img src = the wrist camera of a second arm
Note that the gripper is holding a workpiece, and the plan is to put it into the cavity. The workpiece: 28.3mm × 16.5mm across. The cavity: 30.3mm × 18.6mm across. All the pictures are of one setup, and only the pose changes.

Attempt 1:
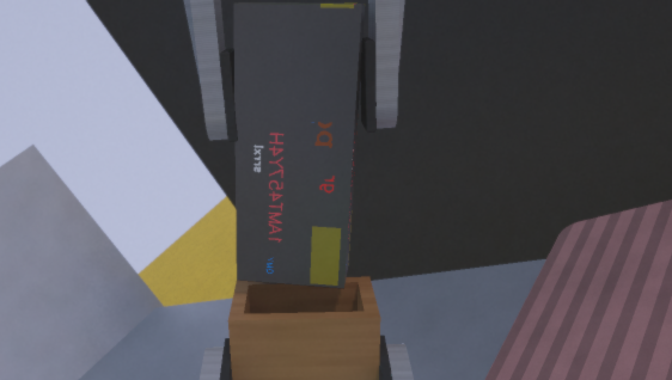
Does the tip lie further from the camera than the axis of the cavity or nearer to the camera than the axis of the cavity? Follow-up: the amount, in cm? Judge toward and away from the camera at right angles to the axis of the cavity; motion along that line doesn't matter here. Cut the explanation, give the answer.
Further, 0.66 cm
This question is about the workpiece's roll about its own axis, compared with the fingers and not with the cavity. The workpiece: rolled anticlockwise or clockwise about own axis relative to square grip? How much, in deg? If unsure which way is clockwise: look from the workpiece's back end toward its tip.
Clockwise, 8°
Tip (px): [294, 272]
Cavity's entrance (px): [303, 297]
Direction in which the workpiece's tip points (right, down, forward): [-0.01, 0.91, 0.41]

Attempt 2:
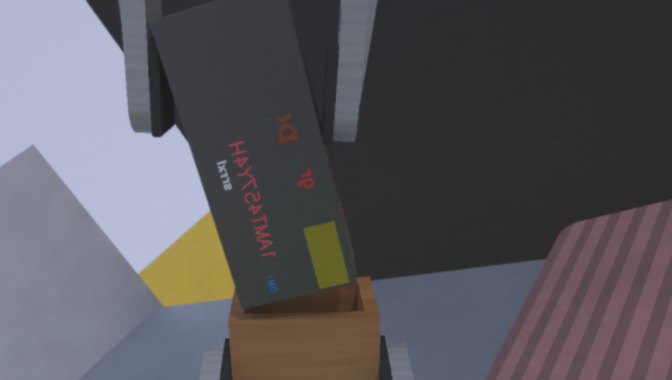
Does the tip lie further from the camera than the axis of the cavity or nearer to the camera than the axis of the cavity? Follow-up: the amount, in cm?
Nearer, 0.77 cm
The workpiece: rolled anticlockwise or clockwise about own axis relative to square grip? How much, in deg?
0°
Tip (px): [300, 283]
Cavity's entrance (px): [303, 297]
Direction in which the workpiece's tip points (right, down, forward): [0.27, 0.89, 0.37]

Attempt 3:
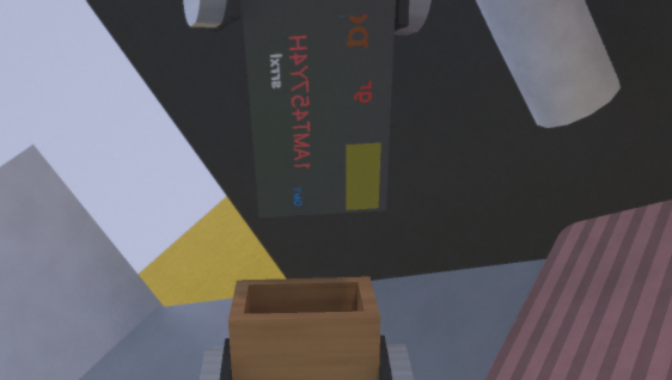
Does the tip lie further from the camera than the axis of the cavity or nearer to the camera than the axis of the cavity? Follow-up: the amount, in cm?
Nearer, 0.92 cm
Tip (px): [319, 197]
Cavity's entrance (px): [303, 297]
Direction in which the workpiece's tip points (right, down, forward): [0.07, 0.81, 0.58]

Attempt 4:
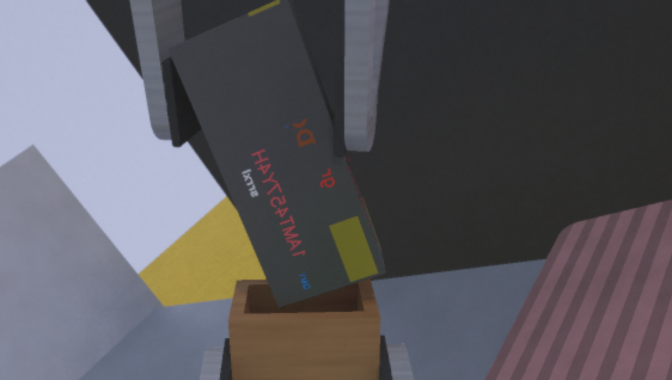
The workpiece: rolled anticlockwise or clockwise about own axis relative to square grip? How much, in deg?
Anticlockwise, 13°
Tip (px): [331, 279]
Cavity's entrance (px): [303, 297]
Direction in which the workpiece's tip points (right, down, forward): [0.37, 0.87, 0.33]
